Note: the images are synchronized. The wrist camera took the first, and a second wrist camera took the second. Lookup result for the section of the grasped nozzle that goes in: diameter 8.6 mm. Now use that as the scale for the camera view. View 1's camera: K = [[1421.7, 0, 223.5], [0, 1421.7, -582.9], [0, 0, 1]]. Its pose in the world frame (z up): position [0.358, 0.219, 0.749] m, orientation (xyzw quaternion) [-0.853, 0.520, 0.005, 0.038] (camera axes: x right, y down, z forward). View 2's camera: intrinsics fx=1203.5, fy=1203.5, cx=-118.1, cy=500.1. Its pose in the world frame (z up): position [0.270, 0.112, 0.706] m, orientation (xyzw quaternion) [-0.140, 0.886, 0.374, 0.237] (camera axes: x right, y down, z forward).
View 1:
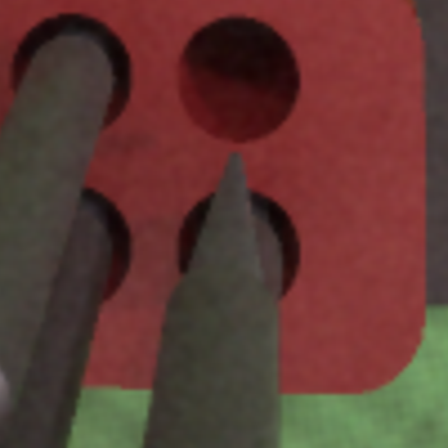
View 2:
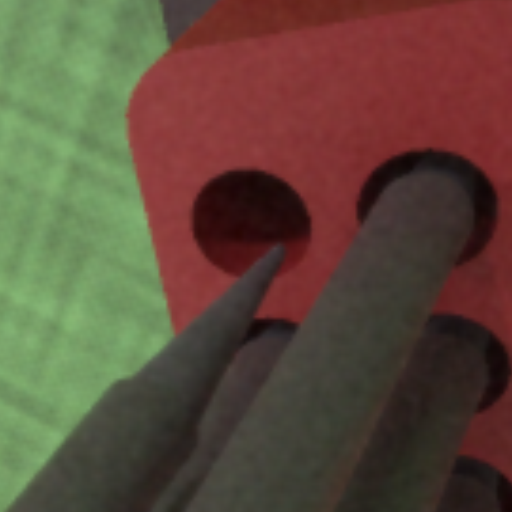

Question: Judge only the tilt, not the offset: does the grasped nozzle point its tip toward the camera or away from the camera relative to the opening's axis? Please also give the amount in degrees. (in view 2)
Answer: Toward, 1.4 degrees
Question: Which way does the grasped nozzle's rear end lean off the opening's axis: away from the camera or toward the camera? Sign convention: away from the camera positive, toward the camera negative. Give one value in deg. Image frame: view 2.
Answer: 1.4
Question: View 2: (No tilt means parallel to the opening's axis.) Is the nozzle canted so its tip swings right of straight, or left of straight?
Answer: Right
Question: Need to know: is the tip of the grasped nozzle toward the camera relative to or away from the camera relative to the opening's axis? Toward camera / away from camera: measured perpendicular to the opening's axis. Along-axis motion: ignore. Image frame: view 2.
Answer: Toward
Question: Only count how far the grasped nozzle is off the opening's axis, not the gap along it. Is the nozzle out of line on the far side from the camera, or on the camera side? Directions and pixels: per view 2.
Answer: On the camera side, 4.0 mm.
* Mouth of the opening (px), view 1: (238, 79)
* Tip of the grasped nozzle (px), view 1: (235, 159)
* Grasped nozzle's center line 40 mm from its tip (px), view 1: (218, 352)
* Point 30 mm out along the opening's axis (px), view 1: (226, 201)
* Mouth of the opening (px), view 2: (249, 226)
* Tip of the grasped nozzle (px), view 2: (279, 251)
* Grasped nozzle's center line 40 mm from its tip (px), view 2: (128, 448)
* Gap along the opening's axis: 7.4 mm
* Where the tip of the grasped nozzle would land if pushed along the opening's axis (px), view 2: (300, 222)
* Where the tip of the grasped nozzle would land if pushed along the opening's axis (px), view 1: (237, 131)
